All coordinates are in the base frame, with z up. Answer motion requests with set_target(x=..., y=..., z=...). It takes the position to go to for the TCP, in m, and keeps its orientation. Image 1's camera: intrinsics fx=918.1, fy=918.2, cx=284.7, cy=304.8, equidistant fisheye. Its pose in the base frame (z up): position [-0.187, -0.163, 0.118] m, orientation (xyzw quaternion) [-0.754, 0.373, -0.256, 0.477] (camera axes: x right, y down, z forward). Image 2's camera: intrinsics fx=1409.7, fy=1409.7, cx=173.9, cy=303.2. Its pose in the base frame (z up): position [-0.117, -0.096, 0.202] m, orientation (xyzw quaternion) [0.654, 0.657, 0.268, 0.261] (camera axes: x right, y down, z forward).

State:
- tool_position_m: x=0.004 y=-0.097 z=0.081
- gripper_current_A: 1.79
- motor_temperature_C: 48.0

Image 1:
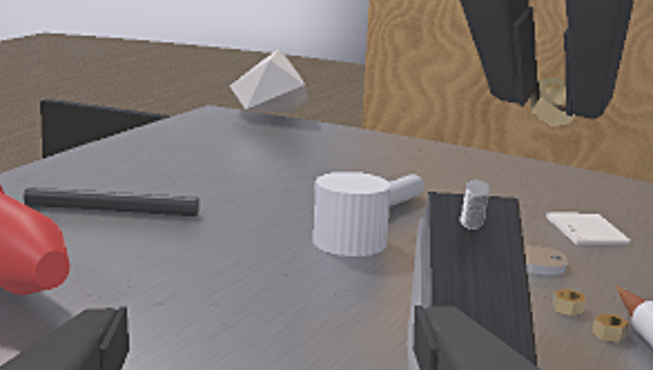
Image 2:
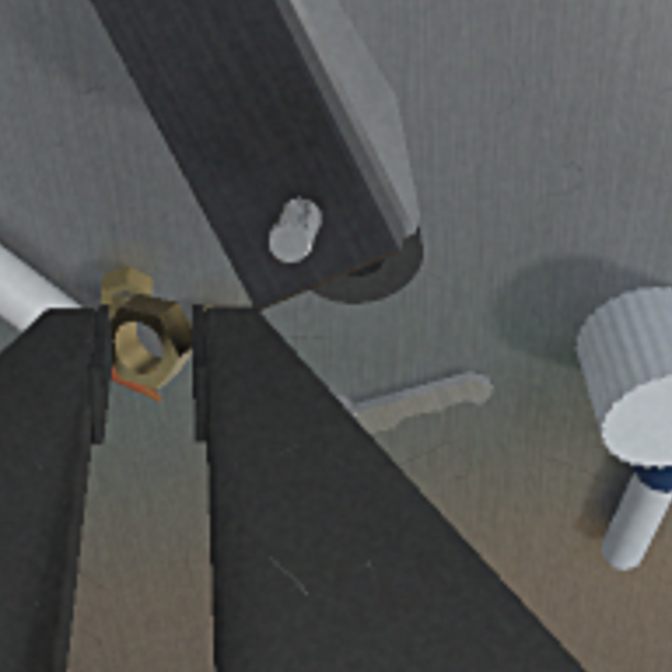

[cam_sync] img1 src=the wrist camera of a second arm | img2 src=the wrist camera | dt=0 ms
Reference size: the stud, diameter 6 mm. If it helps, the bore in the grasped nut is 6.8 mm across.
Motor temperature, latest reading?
48.0 C

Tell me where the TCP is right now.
x=0.004 y=-0.097 z=0.081

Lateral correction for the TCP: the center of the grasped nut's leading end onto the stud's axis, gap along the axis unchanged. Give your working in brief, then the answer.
Now at x=0.004 y=-0.097 z=0.081
Move by x=-0.004 y=0.012 z=0.001
x: 0.004 - 0.004 = 0.000
y: -0.097 + 0.012 = -0.085
z: 0.081 + 0.001 = 0.082
=> set_target(x=0.000, y=-0.085, z=0.082)
